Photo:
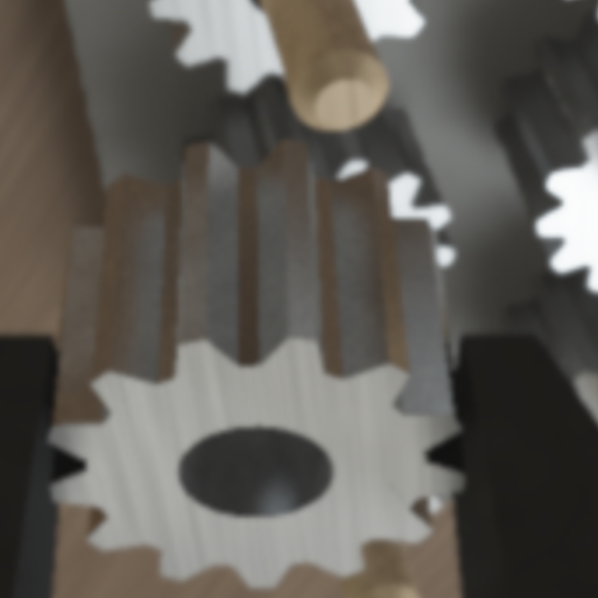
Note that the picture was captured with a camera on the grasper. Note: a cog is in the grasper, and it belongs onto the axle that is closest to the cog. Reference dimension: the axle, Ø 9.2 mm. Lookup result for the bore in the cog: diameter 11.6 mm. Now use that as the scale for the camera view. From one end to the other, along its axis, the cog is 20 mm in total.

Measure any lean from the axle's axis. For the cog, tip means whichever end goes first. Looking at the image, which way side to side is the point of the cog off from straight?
Right

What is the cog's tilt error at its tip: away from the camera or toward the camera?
The tip is off by 2° toward the camera.

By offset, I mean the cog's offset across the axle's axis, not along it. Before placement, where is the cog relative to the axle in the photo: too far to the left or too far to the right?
It's too far to the left.
